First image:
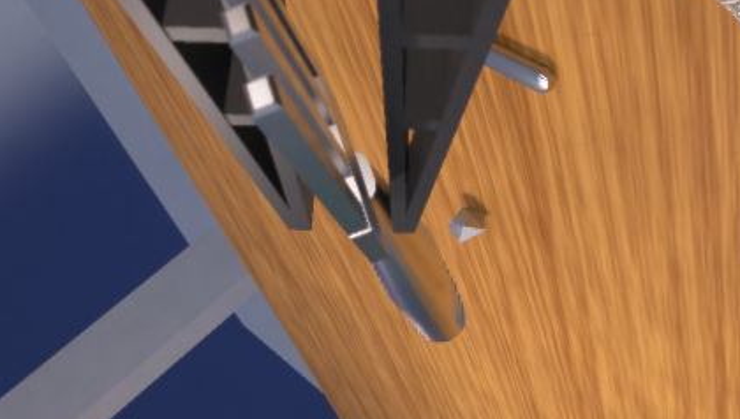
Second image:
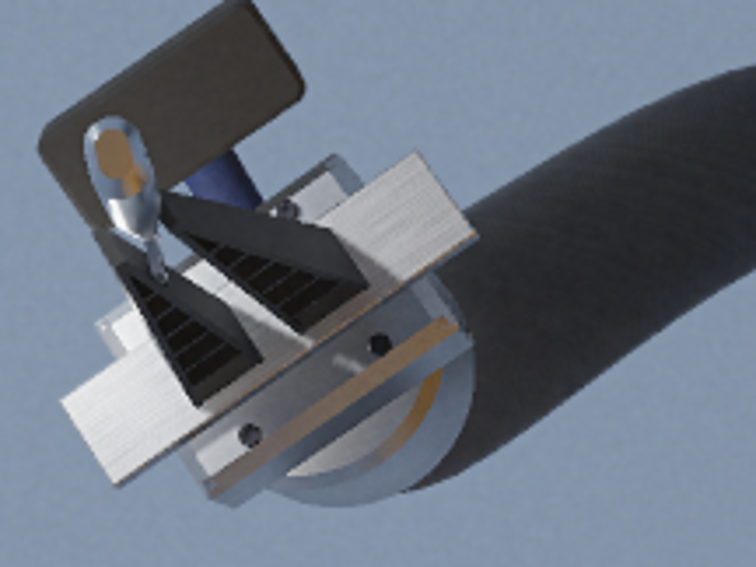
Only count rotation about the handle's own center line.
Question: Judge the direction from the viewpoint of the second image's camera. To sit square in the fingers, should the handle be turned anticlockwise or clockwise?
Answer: Anticlockwise
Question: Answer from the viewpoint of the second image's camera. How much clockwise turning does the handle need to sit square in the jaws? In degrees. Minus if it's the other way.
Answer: -20.5
